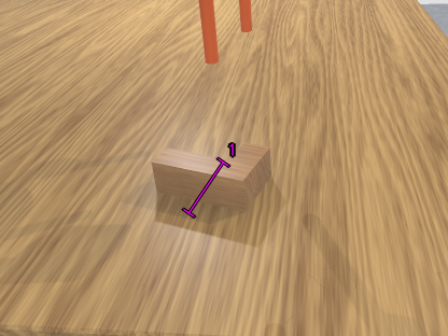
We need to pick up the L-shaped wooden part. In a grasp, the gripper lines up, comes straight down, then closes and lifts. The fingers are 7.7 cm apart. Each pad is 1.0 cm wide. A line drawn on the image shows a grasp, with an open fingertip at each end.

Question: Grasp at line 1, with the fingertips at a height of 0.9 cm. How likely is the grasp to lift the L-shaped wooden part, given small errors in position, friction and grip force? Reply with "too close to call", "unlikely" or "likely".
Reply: likely
